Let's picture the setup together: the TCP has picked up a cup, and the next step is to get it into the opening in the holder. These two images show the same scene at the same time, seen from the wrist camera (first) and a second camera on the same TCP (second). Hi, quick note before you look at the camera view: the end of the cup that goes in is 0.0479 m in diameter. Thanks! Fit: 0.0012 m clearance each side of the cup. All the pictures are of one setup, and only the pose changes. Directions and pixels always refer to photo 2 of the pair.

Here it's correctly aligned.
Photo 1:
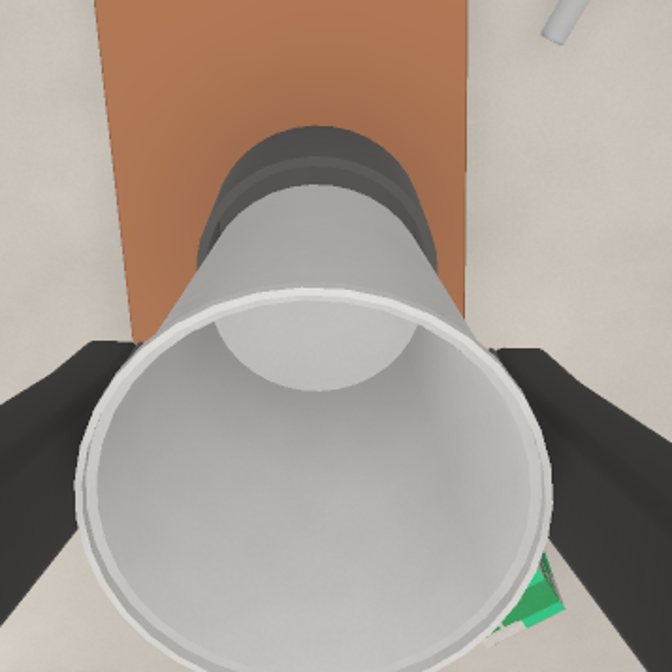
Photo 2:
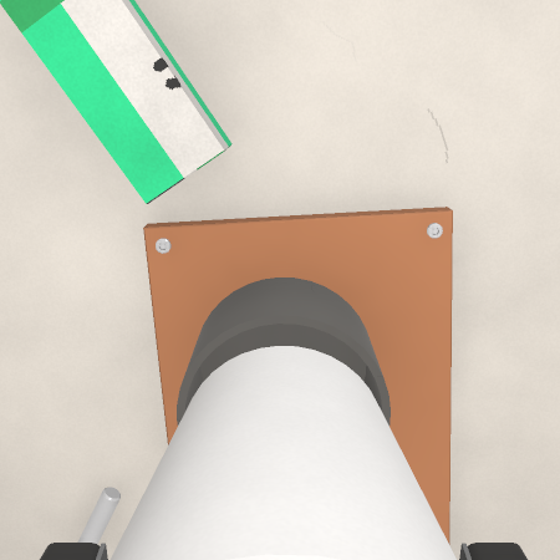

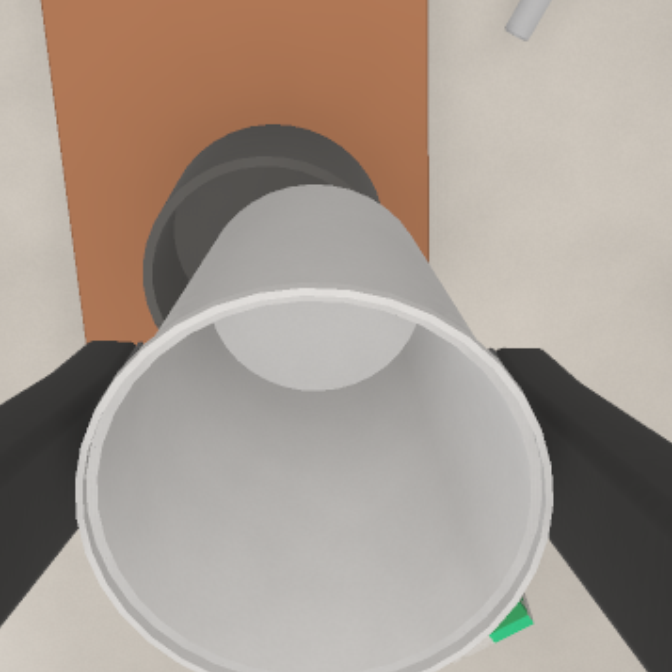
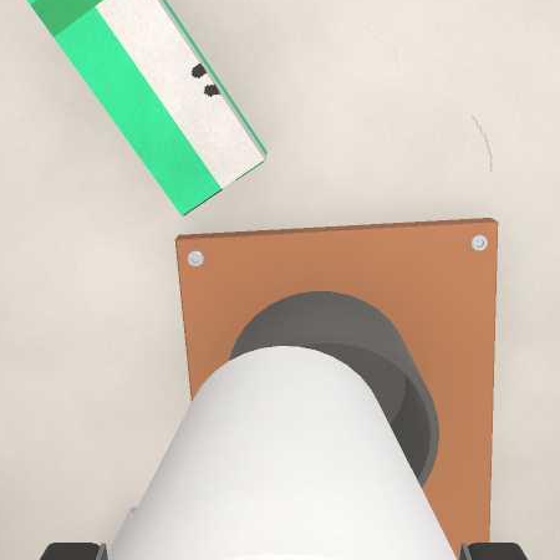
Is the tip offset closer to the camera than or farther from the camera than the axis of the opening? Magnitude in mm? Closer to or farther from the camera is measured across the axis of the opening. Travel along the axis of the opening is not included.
closer, 2.4 mm

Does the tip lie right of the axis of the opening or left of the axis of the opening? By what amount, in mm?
left, 10.0 mm

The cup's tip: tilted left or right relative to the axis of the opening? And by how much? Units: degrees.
0 degrees
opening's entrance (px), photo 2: (326, 439)

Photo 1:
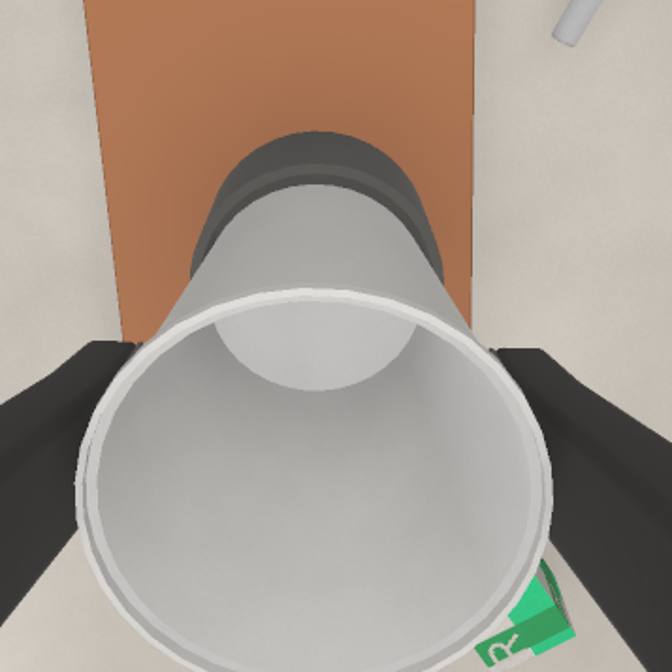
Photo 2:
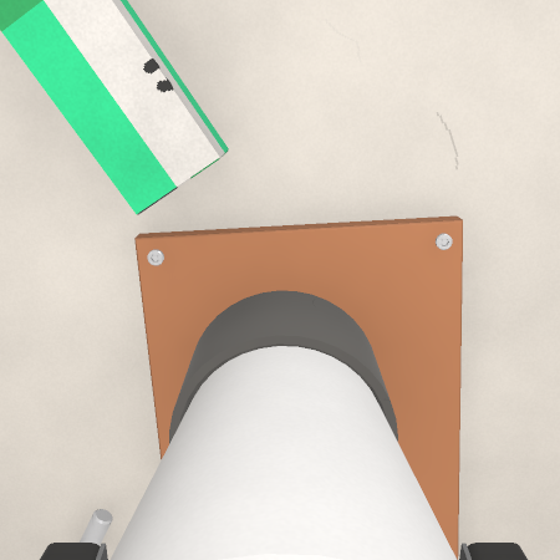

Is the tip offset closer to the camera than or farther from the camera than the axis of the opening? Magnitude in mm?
closer, 0.9 mm

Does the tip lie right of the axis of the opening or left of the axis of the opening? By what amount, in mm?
right, 0.2 mm

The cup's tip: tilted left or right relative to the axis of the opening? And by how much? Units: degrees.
0 degrees
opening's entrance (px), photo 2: (283, 442)
